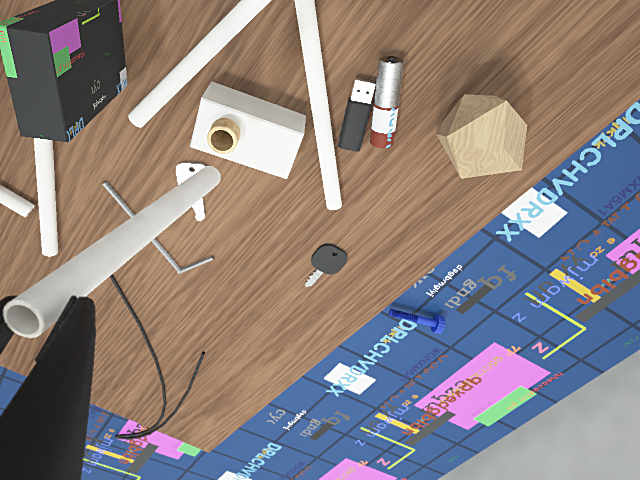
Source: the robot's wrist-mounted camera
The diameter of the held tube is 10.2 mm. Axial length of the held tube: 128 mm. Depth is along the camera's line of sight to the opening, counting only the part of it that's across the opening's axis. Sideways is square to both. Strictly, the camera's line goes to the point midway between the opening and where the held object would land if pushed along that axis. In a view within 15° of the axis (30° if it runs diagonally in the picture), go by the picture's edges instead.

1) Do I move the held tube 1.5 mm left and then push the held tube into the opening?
Not yet. Swing the held tube's rear end 12 degrees right and 9 degrees to the far side, pivoting on its tip. Then make that move, and push it straight in.
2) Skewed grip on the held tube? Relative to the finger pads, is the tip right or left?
right
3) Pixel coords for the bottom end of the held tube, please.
(210,176)
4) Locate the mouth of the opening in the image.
(221,140)
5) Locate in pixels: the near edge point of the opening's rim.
(225,131)
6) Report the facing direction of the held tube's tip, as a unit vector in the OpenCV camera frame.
[0.13, -0.38, 0.92]
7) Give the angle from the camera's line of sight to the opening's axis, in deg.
27 degrees
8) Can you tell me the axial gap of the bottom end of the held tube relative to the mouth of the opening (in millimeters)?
39.3 mm
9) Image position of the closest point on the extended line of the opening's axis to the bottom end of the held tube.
(207,175)
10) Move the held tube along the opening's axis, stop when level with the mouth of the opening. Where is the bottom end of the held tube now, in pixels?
(224,141)
